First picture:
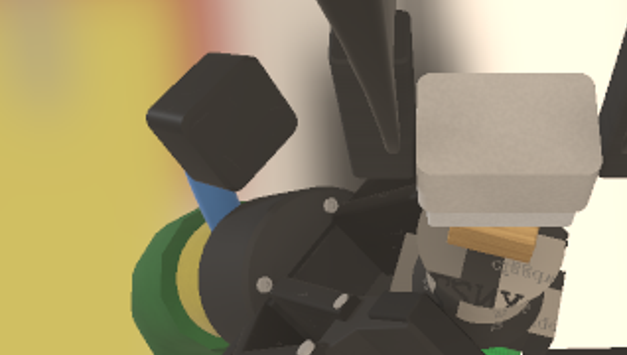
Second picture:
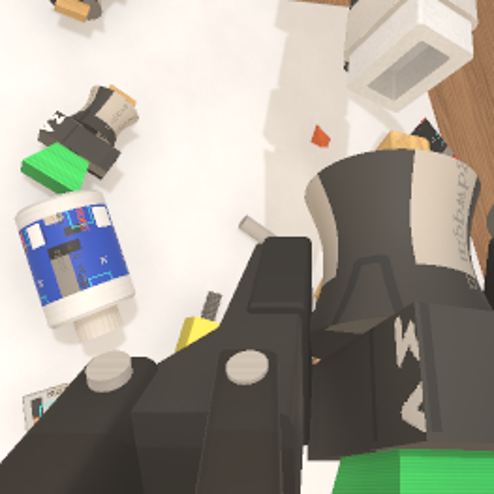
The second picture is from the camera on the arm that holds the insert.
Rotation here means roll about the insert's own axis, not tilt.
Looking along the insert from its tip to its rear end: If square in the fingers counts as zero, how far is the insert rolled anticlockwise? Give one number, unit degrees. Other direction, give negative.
20

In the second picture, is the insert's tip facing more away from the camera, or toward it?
away

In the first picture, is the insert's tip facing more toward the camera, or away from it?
toward
